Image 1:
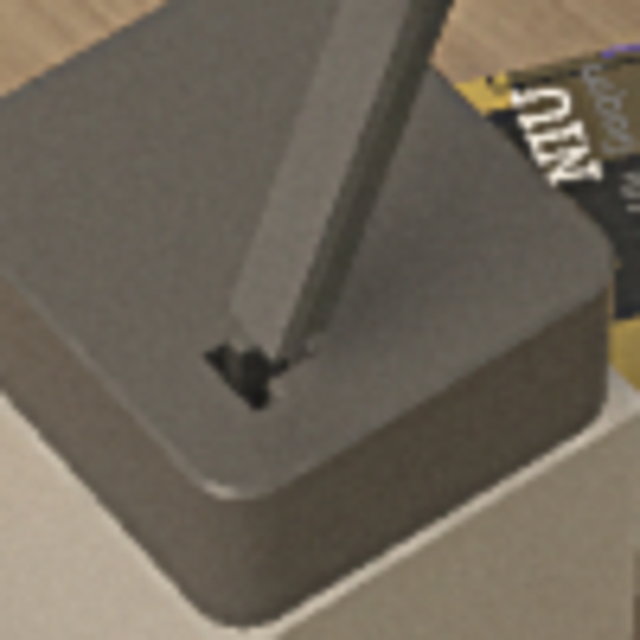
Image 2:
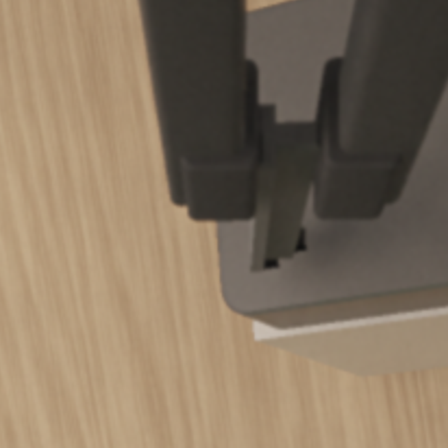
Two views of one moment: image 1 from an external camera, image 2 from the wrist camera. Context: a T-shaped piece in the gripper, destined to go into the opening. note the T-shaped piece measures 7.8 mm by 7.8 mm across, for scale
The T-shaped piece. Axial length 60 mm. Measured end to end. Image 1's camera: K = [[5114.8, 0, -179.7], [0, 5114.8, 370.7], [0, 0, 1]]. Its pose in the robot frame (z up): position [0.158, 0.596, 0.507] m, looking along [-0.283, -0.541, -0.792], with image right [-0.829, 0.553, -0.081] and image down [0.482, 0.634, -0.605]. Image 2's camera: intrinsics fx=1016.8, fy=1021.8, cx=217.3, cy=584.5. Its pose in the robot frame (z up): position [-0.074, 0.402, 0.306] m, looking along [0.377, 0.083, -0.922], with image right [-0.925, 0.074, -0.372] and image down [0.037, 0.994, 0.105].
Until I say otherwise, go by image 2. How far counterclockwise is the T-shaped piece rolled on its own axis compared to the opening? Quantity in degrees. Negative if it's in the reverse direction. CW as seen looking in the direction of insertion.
-4

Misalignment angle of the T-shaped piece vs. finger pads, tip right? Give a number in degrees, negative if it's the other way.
0

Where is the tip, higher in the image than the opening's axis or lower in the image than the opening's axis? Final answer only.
lower

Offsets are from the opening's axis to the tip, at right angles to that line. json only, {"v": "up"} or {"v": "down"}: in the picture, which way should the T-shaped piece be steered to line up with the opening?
{"v": "up"}

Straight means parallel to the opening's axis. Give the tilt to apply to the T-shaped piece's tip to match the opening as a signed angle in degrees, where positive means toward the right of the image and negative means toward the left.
+21°

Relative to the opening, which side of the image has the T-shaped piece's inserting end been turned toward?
Left

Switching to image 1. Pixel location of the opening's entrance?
(265, 360)

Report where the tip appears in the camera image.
(281, 331)

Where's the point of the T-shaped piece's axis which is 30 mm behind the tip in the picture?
(375, 85)

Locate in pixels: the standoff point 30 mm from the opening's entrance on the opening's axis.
(260, 160)

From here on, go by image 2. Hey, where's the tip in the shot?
(271, 250)

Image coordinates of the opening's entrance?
(283, 242)

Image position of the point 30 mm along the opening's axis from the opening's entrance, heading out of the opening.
(225, 204)

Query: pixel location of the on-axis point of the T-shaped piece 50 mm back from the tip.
(285, 161)

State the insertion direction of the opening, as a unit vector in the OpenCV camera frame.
[0.37, -0.10, 0.92]

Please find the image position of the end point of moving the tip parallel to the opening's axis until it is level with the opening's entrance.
(284, 258)

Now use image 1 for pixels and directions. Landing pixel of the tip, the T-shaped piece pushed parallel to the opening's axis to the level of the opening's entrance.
(282, 380)

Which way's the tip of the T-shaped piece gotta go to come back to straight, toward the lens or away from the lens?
Away

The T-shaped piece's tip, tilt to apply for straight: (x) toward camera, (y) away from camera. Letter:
y
